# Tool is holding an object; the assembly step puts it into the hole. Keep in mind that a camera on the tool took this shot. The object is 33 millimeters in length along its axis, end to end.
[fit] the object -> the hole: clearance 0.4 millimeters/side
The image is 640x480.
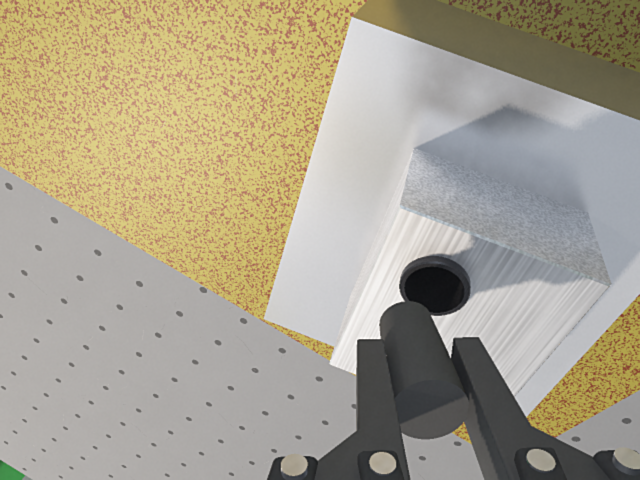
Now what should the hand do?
Swing the object's back end 15° left and 9° farther from the camera, pivoting on its tip. Shift the object 7 mm right and 3 mm closer to the camera. Then push it straight in.
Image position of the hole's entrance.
(434, 290)
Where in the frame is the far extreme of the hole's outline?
(430, 312)
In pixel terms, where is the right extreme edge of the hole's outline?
(464, 295)
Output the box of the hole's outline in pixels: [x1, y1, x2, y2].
[404, 266, 464, 312]
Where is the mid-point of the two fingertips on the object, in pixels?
(416, 359)
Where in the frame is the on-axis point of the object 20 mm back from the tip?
(418, 372)
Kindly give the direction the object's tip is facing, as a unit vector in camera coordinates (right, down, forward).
[-0.01, -0.44, 0.90]
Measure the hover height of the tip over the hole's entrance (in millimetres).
12
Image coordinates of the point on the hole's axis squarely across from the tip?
(430, 318)
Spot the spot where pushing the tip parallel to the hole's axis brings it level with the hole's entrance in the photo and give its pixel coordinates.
(410, 295)
